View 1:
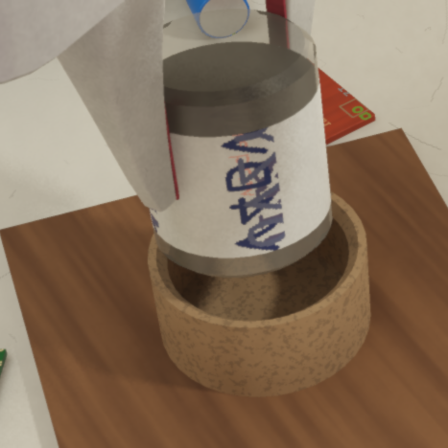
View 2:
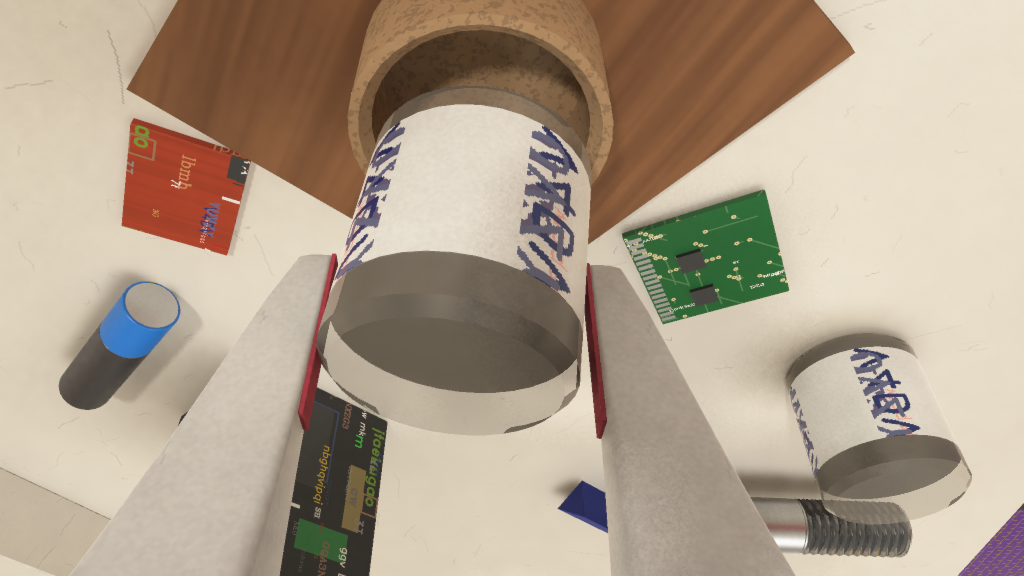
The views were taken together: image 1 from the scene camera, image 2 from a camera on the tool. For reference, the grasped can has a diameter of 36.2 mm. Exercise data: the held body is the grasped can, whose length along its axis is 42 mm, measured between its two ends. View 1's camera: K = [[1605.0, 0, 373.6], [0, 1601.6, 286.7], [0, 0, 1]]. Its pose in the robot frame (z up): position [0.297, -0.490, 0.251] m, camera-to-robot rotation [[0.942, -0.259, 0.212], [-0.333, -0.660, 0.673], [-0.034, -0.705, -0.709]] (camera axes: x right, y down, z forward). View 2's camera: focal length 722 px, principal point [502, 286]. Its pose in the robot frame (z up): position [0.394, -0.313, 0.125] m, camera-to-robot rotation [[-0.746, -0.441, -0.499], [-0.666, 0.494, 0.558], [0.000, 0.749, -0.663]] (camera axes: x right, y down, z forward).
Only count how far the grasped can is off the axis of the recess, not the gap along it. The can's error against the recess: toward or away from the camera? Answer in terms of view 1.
Away

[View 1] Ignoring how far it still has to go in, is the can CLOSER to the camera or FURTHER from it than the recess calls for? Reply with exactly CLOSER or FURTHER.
FURTHER

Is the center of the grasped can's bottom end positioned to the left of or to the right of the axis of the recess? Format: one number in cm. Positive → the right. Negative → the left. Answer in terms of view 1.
-0.22

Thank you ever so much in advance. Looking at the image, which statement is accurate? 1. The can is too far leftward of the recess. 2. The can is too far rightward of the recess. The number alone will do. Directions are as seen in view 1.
1

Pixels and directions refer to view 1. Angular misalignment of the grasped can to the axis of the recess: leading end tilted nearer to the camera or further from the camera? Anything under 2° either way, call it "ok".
nearer
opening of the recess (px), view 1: [257, 248]
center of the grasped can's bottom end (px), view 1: [244, 230]
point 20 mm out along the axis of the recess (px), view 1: [248, 174]
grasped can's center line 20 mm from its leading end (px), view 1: [233, 147]
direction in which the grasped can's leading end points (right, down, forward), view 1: [0.06, 0.80, 0.60]
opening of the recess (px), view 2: [480, 138]
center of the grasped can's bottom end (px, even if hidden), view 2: [484, 165]
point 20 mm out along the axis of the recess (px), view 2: [478, 218]
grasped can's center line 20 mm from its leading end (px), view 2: [467, 257]
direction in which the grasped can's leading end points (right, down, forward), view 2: [0.11, -0.80, 0.58]
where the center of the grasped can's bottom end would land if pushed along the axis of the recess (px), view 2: [484, 148]
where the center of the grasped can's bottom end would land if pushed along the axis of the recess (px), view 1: [246, 246]

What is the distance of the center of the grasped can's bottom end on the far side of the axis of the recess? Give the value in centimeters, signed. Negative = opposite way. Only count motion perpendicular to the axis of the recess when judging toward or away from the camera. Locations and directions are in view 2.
0.22

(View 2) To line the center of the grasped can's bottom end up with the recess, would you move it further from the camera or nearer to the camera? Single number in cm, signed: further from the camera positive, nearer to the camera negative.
-0.22
